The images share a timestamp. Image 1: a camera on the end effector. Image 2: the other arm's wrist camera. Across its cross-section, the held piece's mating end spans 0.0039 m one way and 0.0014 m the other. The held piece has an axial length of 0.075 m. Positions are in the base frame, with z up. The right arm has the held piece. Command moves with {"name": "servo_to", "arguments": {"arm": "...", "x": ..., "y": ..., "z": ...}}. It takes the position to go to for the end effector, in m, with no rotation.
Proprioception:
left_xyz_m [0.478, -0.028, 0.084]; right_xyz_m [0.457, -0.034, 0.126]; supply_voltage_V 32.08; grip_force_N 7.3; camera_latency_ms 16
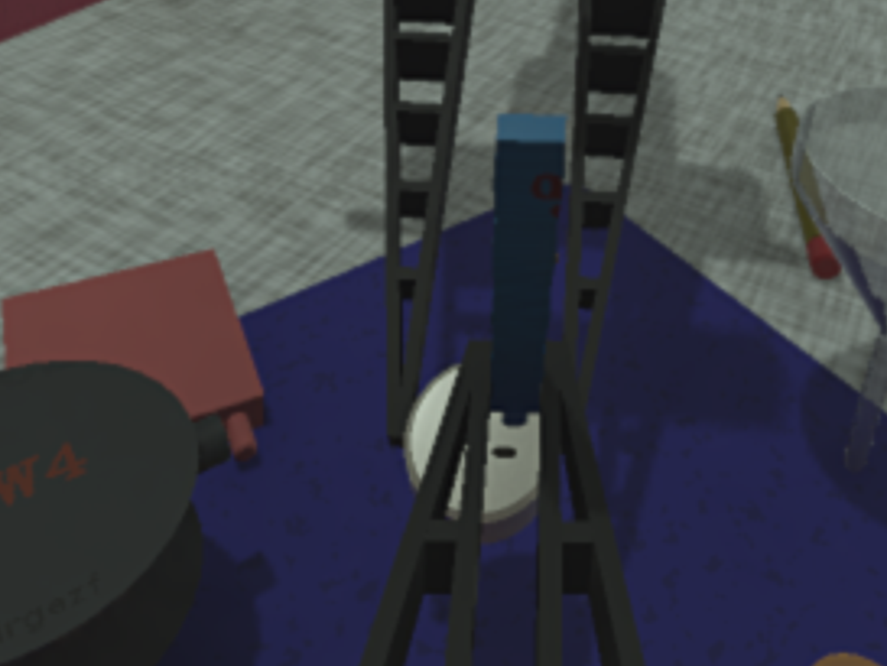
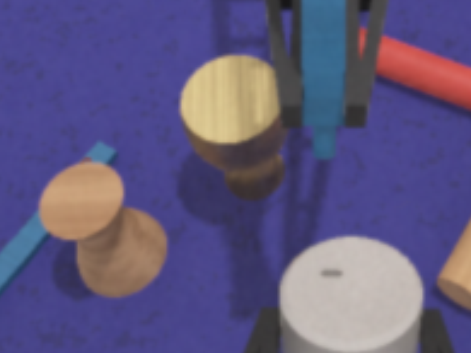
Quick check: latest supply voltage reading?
32.08 V
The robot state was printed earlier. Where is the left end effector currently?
[0.478, -0.028, 0.084]
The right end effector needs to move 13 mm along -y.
{"name": "servo_to", "arguments": {"arm": "right", "x": 0.457, "y": -0.047, "z": 0.126}}
